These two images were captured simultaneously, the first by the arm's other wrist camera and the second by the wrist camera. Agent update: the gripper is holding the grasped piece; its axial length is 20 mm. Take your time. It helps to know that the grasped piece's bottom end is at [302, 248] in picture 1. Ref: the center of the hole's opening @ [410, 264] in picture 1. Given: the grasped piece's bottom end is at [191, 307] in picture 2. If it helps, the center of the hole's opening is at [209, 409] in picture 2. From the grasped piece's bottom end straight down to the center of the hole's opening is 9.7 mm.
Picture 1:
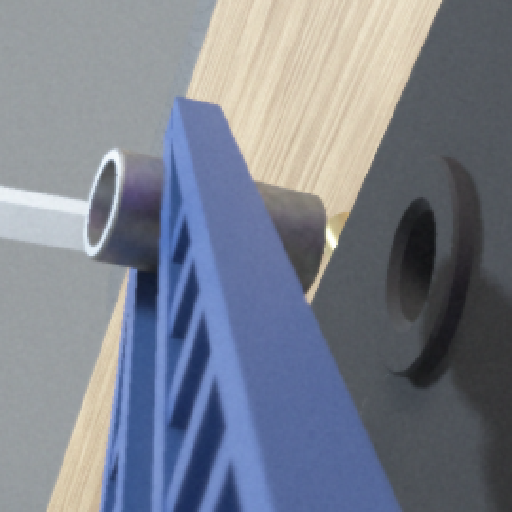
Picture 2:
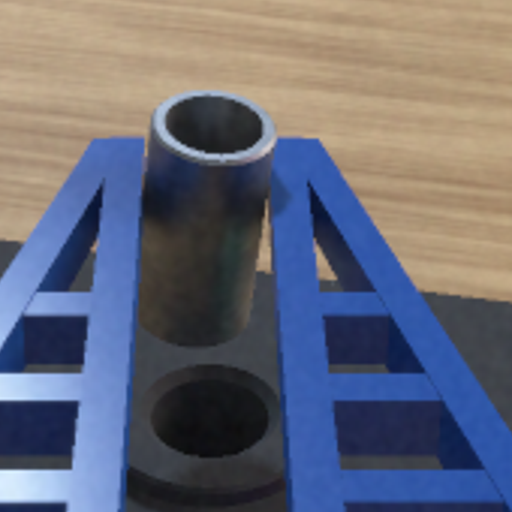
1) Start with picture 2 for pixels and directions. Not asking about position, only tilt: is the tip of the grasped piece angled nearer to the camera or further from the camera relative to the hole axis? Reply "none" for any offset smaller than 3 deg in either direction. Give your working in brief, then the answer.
If it were straight, the grasped piece would be seen about 53° from end-on
It's seen about 48° from end-on
Its back end leans 53 - 48 = 5° nearer to the camera, so its tip points further from the camera
So: further
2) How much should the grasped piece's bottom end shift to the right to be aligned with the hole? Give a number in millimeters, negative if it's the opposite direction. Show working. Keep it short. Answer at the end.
Tip at [191, 307], hole at [209, 409]
Gap along the axis ≈ 9.7 mm
Pushed straight in, it lands at [191, 391]
Its miss has a component of 18.0 px to the left
Scale that way ≈ 10.96 px/mm
Offset = 18.0 / 10.96 = 1.6 mm
So: +1.6
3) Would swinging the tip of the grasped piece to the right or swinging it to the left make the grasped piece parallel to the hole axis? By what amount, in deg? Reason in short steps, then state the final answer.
Tip at [191, 307]
20 mm back along its center line: [214, 125]
If it were straight, that would be at [190, 113]
The difference has a component of 23.7 px to the right
At about 12.17 px/mm, that's 23.7 / 12.17 = 1.9 mm
Its back end leans asin(1.9 / 20) = 5° that way, so its tip points to the left
So: right, 5 deg
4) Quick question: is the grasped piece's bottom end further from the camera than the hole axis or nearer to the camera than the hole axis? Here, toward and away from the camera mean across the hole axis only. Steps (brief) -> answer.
Picture 2: tip at [191, 307], hole at [209, 409]
Picture 1: tip at [302, 248], hole at [410, 264]
Let g be the gap along the axis, d the offset away from picture 2's camera, and s the offset to the right in picture 2
s ≈ -1.6 mm
In picture 2 it looks 9.0 mm out along the axis: 0.76 g + 0.65 d = 9.0
In picture 1 it looks 10.1 mm out along the axis: 0.94 g + 0.29 d - 0.16 s = 10.1
Solving: g = 9.7 mm, d = 2.5 mm
So: further
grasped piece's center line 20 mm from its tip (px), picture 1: [102, 203]
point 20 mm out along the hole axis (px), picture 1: [204, 228]
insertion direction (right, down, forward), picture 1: [0.97, 0.17, 0.18]
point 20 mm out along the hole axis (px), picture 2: [210, 227]
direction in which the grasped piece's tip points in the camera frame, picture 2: [-0.10, 0.80, 0.59]
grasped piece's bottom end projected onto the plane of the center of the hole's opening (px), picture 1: [399, 265]
